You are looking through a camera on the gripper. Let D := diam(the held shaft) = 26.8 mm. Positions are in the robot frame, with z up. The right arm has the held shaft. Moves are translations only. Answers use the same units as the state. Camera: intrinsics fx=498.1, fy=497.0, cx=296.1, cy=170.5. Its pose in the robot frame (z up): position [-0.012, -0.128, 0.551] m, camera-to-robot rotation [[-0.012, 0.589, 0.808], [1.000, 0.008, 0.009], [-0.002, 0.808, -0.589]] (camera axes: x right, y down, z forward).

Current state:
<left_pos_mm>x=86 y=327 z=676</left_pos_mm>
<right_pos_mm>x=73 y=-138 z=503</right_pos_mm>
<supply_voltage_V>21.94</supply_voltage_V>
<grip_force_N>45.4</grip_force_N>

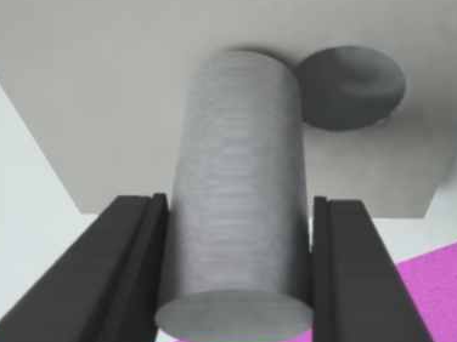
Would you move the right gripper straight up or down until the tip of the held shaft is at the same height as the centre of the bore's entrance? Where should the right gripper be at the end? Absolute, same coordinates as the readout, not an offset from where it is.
x=73 y=-138 z=500
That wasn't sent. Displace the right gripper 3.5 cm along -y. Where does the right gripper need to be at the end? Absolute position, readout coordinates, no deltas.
x=73 y=-173 z=503
